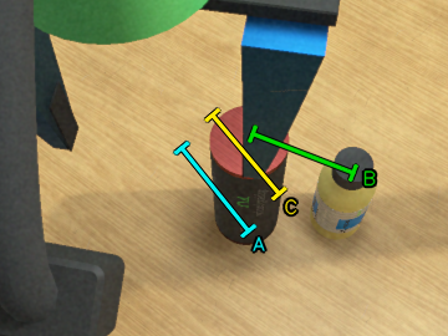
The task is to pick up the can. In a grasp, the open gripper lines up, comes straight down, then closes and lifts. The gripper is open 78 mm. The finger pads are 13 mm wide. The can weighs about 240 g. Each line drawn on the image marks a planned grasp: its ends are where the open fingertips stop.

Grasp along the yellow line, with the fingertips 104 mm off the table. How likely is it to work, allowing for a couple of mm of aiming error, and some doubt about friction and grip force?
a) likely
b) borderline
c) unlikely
a
